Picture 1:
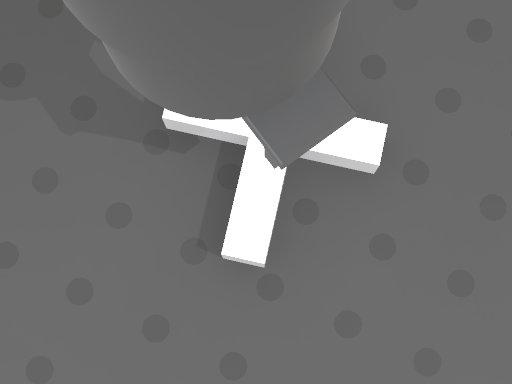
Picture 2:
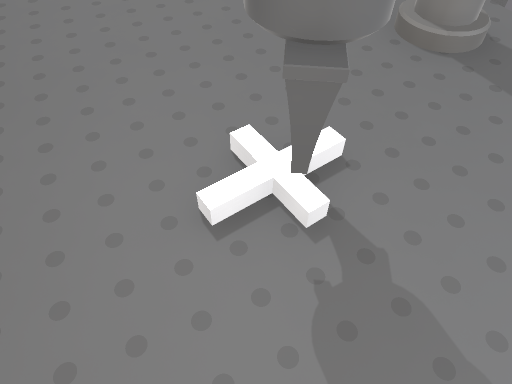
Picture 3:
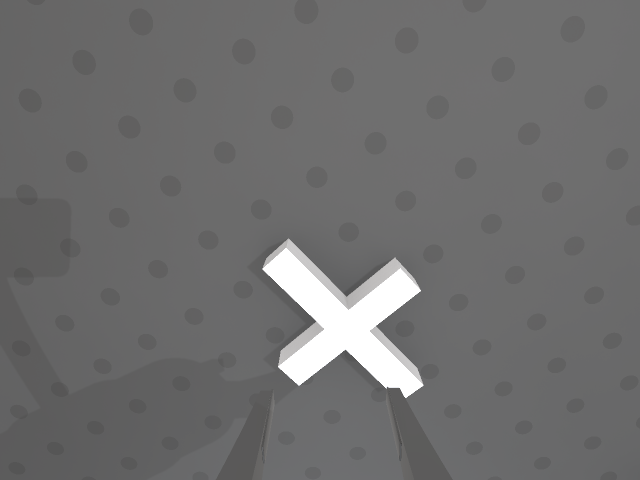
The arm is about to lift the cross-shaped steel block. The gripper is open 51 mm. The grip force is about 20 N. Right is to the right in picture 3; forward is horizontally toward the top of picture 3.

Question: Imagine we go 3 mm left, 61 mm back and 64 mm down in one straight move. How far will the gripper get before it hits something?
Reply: About 70 mm
